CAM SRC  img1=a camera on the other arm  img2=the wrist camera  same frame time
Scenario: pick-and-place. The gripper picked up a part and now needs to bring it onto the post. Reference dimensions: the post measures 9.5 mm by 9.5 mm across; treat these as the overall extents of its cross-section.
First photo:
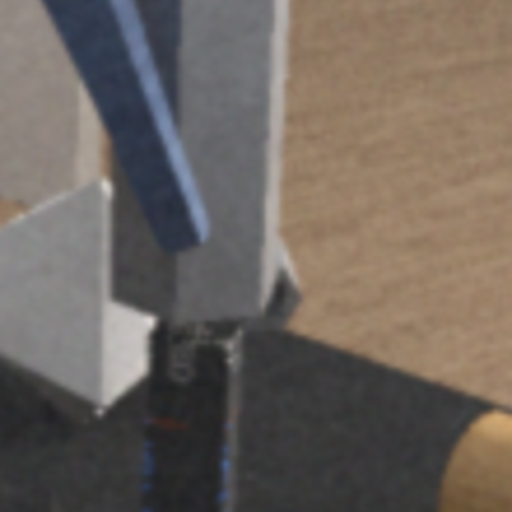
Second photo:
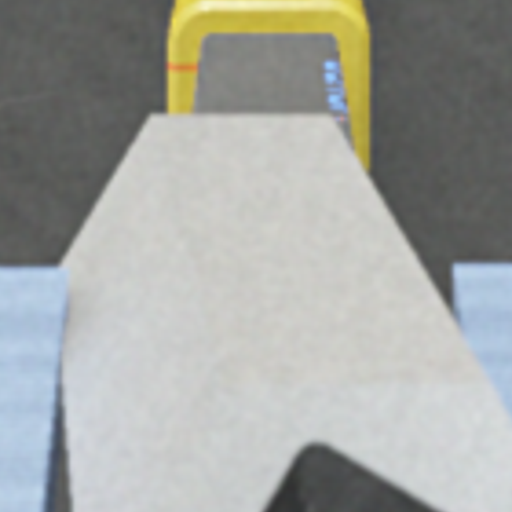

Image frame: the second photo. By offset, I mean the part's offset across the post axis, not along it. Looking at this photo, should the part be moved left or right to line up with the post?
It should be moved right.
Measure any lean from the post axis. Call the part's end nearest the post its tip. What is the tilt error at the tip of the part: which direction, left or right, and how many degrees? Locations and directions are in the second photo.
Left, 6°
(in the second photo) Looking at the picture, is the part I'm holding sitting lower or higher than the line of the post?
lower
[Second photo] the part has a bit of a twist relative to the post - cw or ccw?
cw
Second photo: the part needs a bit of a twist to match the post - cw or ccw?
ccw
